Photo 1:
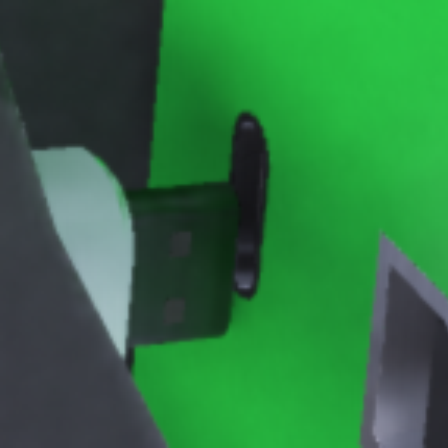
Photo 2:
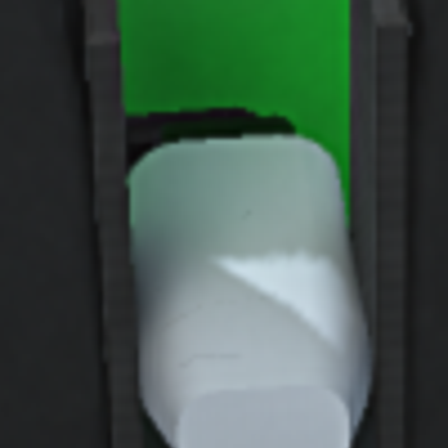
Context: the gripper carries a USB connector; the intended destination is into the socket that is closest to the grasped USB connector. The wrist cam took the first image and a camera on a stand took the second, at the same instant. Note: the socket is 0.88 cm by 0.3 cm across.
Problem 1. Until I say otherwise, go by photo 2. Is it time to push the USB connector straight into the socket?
Not yet. Move the USB connector 2.4 mm left and 0.8 mm to the far side. Then slide it straight in.
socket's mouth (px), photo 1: [246, 205]
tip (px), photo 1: [227, 258]
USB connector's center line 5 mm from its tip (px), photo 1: [135, 268]
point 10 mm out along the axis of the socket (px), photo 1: [62, 223]
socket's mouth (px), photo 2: [184, 140]
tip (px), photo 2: [225, 135]
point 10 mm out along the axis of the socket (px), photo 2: [194, 226]
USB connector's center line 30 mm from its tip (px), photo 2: [261, 420]
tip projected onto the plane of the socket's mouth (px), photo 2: [223, 124]
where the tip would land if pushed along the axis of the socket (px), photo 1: [250, 256]
